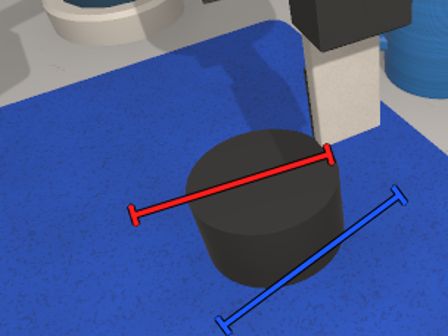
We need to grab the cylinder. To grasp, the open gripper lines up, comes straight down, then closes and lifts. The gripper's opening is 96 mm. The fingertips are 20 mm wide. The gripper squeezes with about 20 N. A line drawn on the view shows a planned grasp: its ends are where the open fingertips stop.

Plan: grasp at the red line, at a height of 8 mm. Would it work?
No
